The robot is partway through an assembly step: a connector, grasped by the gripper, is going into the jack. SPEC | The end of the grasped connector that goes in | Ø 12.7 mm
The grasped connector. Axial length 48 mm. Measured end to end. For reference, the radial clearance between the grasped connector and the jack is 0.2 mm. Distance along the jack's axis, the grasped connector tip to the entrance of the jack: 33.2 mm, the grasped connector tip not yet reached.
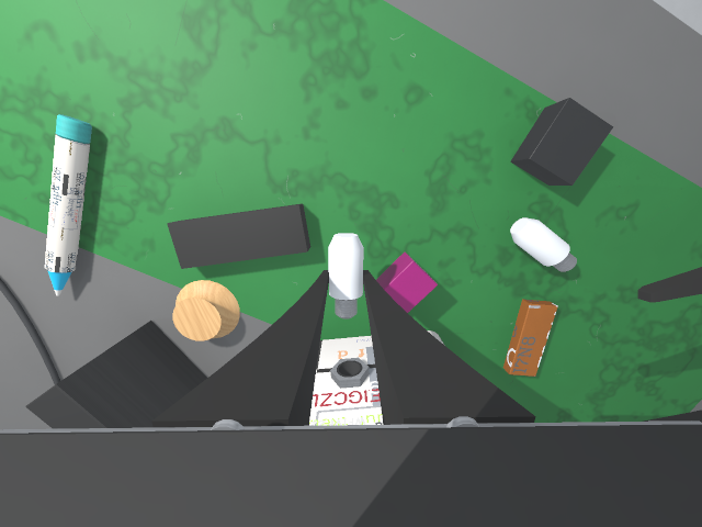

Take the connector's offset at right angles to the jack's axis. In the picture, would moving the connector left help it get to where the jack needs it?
Yes

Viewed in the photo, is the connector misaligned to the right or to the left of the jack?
Right

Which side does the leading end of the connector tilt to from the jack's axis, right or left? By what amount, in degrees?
Left, 5.6 deg

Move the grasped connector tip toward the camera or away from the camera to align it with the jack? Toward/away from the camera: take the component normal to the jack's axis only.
Toward

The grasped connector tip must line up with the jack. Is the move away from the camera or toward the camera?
Toward
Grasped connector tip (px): (346, 315)
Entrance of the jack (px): (349, 368)
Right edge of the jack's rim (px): (360, 367)
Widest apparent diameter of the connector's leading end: 15 px
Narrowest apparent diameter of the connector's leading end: 7 px
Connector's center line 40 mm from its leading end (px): (345, 248)
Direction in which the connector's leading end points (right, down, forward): [0.00, 0.96, 0.28]
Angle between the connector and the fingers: 90.0 deg
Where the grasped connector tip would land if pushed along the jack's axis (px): (351, 364)
